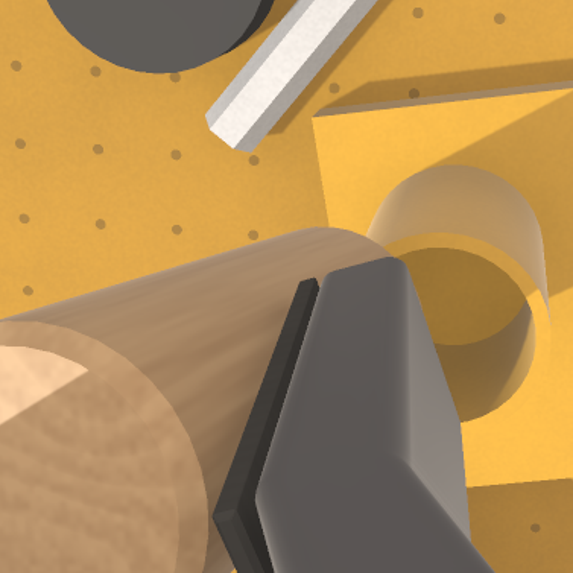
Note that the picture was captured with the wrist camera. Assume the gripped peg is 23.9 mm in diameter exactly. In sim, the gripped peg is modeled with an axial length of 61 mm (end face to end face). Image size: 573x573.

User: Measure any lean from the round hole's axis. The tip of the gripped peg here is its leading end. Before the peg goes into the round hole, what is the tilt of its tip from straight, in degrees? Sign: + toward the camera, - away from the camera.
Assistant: -8°
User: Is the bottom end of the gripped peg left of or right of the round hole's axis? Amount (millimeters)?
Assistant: Left, 14 mm
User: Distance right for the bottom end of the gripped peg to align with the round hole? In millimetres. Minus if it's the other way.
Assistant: 14
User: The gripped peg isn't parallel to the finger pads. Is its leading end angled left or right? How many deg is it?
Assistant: Right, 5 degrees
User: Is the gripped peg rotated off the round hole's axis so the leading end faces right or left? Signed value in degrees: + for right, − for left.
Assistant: 11
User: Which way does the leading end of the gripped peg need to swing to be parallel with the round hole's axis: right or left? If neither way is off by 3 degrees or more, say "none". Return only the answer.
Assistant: Left
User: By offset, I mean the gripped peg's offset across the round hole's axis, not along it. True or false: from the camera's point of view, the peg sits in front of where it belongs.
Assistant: True
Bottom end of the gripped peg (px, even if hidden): (329,325)
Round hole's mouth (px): (440,338)
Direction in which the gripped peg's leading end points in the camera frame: [0.18, -0.08, 0.98]
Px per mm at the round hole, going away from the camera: 7.2
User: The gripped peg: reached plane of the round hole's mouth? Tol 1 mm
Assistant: No
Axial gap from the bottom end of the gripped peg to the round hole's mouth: 11 mm
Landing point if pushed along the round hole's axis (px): (342,294)
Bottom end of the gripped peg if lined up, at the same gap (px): (435,372)
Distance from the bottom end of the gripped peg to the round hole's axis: 14 mm
